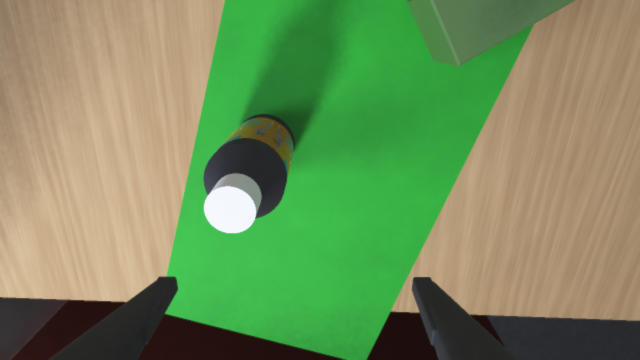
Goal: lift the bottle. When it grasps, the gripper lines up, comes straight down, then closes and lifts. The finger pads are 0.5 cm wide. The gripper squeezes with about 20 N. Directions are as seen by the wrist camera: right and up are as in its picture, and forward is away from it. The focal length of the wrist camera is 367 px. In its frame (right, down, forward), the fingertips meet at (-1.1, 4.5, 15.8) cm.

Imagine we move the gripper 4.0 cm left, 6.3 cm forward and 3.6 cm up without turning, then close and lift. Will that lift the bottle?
Yes

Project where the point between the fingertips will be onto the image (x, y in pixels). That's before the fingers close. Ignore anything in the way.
(236, 194)

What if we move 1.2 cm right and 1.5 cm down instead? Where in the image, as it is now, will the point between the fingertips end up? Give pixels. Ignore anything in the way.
(321, 318)

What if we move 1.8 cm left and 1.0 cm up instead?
(251, 260)

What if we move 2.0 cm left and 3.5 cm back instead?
(227, 312)

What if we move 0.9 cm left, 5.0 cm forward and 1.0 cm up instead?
(284, 240)

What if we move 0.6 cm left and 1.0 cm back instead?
(277, 290)

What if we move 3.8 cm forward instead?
(299, 263)

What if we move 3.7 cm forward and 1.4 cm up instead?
(299, 236)
